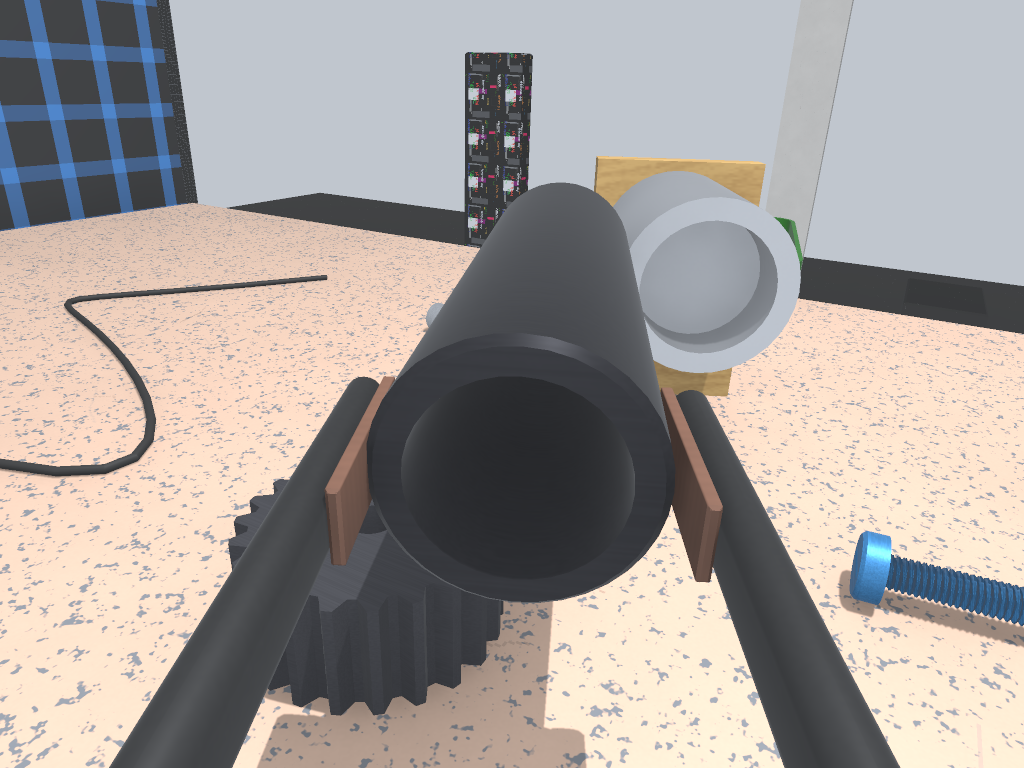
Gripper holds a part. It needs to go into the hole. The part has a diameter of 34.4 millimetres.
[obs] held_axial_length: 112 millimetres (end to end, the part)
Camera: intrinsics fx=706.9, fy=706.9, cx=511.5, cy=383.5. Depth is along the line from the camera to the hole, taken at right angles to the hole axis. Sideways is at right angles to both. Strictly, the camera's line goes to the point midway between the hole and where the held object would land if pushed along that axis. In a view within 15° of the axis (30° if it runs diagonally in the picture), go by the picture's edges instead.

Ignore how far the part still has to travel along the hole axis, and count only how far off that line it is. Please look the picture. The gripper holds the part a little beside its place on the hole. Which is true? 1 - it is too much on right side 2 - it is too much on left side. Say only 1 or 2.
2

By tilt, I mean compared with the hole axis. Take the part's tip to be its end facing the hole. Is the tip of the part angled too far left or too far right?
Too far right

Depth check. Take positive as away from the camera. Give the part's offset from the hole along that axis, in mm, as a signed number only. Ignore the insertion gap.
-28

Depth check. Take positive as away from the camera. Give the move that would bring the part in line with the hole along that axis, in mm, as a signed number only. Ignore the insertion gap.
+28

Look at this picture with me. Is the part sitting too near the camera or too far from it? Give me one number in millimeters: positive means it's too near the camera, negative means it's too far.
+28 mm
